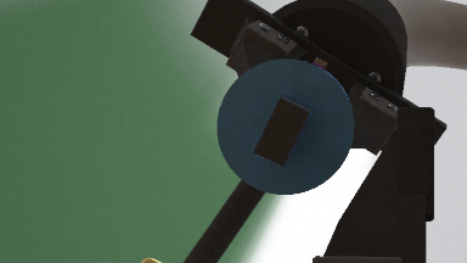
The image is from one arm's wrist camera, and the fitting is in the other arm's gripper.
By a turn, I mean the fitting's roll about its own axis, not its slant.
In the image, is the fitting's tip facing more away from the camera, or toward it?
Toward

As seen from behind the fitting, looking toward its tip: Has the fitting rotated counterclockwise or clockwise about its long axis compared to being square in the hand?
Clockwise

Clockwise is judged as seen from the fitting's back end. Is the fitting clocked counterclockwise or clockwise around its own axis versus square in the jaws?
Clockwise
